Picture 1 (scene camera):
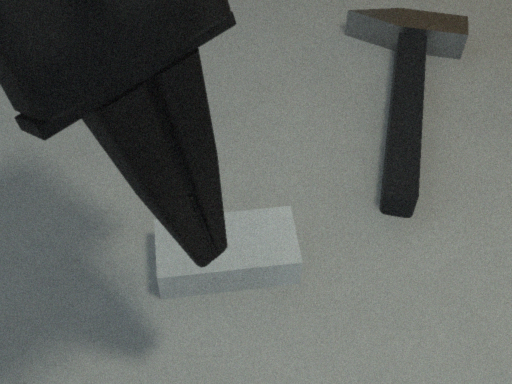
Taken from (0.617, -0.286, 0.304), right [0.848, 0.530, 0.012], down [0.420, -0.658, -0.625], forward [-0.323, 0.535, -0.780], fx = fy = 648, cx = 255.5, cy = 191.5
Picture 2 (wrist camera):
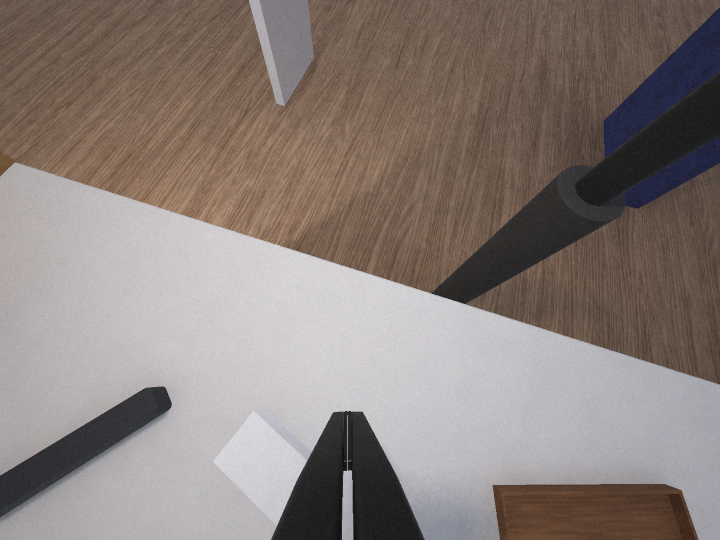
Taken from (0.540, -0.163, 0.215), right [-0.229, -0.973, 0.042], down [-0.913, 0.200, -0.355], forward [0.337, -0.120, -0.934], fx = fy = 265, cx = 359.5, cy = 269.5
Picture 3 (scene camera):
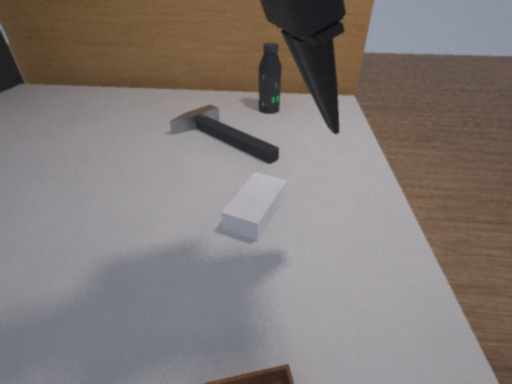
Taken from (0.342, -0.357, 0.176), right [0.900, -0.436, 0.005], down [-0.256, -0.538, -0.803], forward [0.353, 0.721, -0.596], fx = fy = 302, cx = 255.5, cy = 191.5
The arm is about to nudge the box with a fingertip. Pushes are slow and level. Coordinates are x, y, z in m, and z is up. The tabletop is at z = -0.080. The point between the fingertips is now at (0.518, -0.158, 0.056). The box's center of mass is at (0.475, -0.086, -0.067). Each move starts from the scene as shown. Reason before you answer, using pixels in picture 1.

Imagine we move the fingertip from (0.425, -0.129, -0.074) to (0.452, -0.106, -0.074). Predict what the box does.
Center of mass: (227, 251)
Path: (131, 269) to (184, 263)
The line of the push goes through the center of mass.
That leaves almost no lever to turn it.
Answer: It slides along with almost no turn.

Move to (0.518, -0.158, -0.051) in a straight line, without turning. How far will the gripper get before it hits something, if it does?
Path of the gripper's tip: (212, 257) to (220, 357)
Height above the table: 0.136 m to 0.029 m
Nothing is in the way.
Answer: All the way

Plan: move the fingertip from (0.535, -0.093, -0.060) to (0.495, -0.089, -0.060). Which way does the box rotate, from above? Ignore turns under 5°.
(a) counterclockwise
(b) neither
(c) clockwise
Center of mass: (227, 251)
Path: (299, 295) to (250, 262)
Looking along the push, its line passes 0.001 m left of the center of mass.
The fingertip meets that side 45° from head-on, so it slides along it, and the force ends up right of the center of mass.
That turns it counterclockwise.
Answer: a

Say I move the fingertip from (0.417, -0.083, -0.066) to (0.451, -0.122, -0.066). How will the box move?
Center of mass: (227, 251)
Path: (162, 210) to (167, 272)
Looking along the push, its line passes 0.041 m right of the center of mass.
Pushing on the right turns it counterclockwise.
Answer: It slides, and turns counterclockwise by about 30° (seen from above).

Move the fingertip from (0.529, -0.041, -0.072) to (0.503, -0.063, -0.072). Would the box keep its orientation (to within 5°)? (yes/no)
Center of mass: (227, 251)
Path: (327, 245) to (280, 250)
The line of the push goes through the center of mass.
That leaves almost no lever to turn it.
Answer: yes

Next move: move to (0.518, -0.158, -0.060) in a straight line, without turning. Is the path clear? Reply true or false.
Path of the gripper's tip: (212, 257) to (220, 364)
Height above the table: 0.136 m to 0.020 m
Nothing is in the way.
Answer: true
